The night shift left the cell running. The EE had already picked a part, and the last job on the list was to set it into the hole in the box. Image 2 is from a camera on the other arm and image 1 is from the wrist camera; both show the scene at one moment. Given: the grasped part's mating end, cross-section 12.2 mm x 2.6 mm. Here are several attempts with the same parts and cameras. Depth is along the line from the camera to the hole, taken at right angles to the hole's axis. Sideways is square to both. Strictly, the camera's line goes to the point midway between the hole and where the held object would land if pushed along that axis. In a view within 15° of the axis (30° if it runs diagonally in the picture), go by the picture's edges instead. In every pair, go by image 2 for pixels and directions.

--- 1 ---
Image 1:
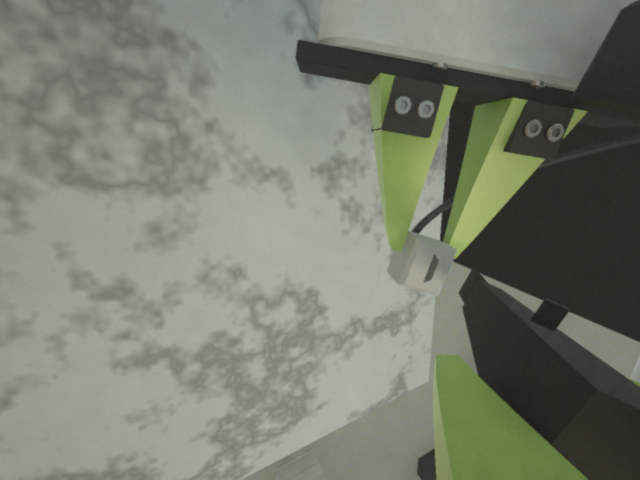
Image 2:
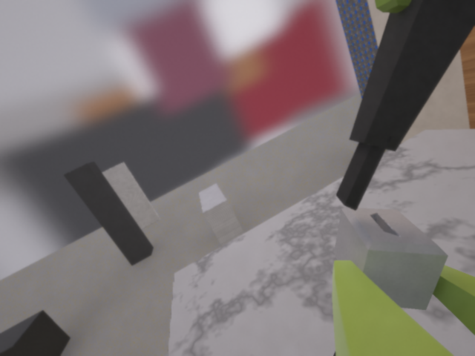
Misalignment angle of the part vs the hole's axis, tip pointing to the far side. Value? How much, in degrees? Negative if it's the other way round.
-12

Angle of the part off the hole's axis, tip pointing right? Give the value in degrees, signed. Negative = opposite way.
-12

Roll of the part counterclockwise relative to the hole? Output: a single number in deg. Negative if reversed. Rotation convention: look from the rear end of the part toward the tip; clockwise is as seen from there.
-3

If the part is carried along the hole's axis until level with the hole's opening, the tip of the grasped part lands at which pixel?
[340, 222]

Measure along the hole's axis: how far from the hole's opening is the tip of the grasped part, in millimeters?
7 mm

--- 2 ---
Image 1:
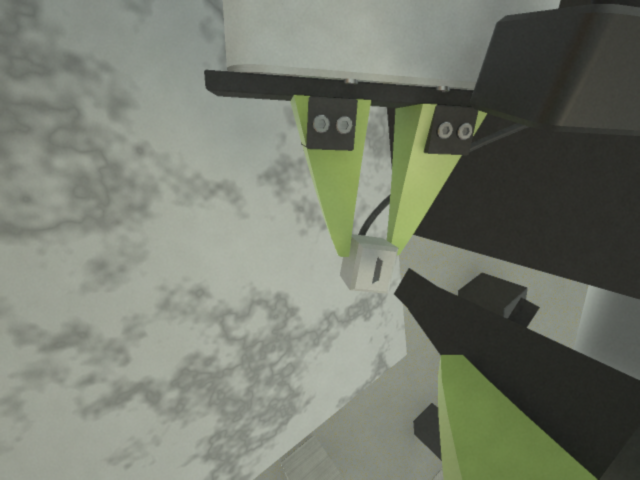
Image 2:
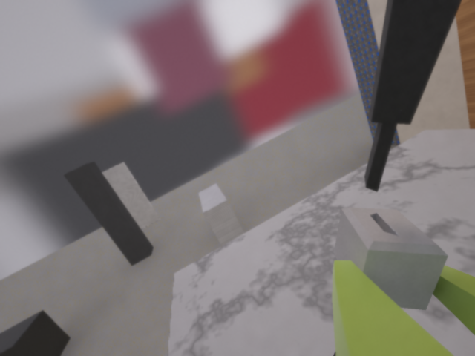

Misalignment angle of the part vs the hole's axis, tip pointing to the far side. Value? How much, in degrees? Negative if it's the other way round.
1

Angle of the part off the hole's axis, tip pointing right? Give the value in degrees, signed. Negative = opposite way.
-2

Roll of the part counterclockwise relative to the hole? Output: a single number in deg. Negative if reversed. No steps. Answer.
-19

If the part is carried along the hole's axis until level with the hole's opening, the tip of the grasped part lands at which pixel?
[361, 222]

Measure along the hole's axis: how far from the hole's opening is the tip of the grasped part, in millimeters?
13 mm
